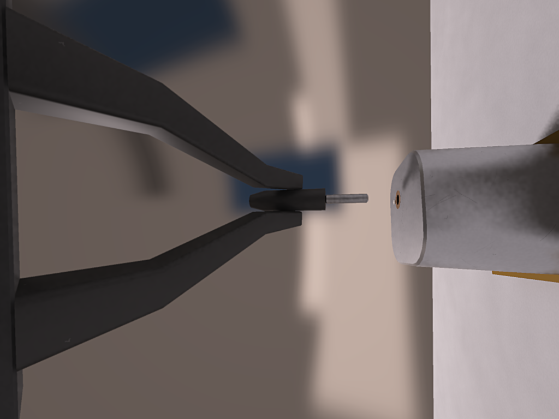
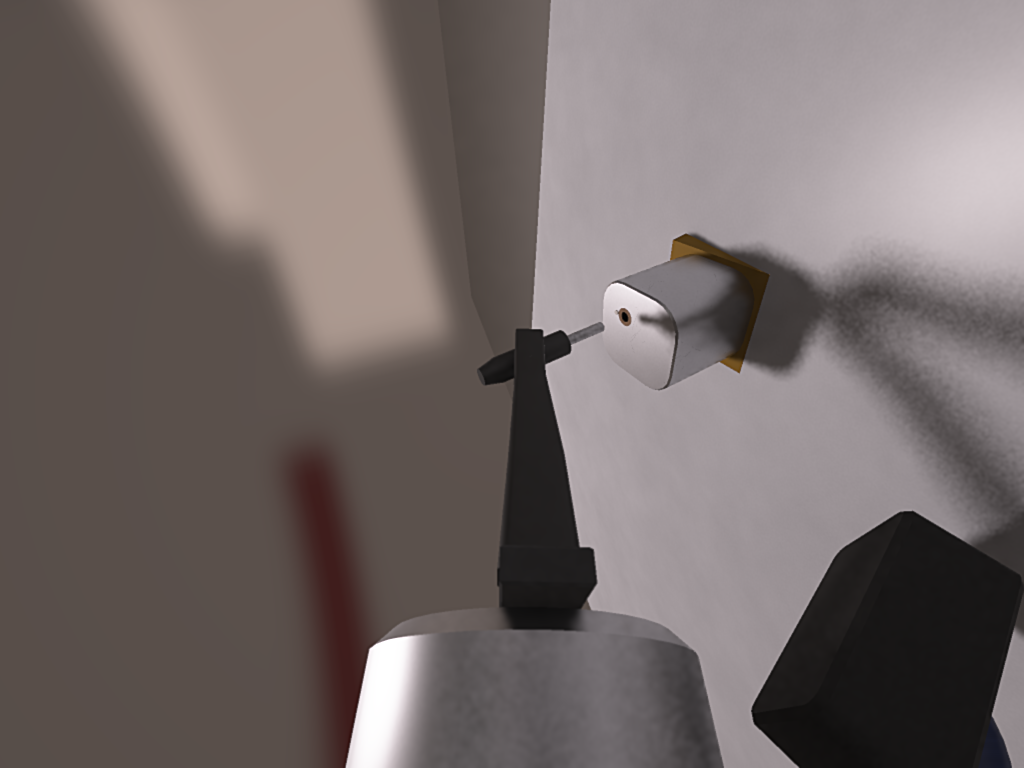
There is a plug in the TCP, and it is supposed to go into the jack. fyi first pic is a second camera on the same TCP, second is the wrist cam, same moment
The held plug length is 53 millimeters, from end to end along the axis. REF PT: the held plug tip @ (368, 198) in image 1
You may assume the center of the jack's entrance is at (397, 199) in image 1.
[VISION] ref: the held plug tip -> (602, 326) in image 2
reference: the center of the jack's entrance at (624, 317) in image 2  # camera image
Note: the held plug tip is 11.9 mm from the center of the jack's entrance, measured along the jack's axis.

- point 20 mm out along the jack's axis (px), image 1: (348, 199)
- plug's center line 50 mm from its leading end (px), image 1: (257, 201)
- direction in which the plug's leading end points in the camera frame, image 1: [0.97, -0.02, -0.25]
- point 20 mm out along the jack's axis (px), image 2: (584, 333)
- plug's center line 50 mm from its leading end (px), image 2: (489, 373)
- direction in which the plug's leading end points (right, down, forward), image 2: [0.88, -0.38, 0.29]
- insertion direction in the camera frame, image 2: [0.87, -0.37, 0.32]
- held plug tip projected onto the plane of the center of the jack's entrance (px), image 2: (626, 316)
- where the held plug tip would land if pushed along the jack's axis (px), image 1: (398, 198)
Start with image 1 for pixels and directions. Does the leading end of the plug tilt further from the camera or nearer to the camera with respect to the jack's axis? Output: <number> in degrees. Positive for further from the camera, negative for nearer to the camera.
0
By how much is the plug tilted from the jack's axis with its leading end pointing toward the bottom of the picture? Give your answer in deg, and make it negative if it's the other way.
-1
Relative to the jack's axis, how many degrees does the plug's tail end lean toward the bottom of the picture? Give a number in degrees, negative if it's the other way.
1
